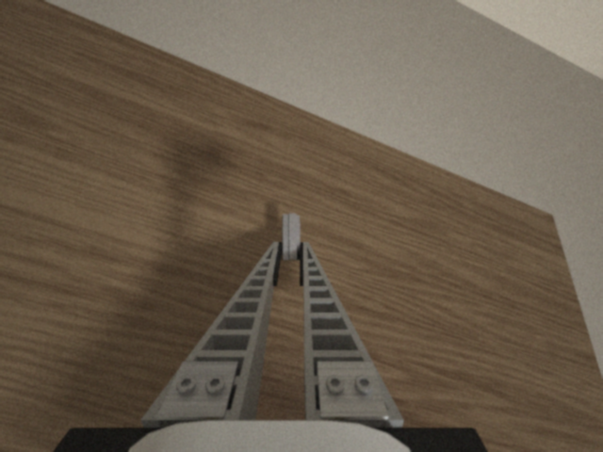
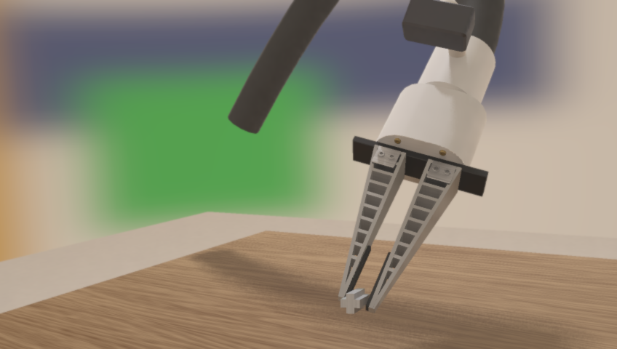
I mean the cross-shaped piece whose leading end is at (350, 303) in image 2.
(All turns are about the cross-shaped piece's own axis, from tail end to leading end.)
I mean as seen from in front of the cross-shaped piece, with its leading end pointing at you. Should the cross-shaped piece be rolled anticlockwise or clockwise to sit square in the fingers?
Clockwise
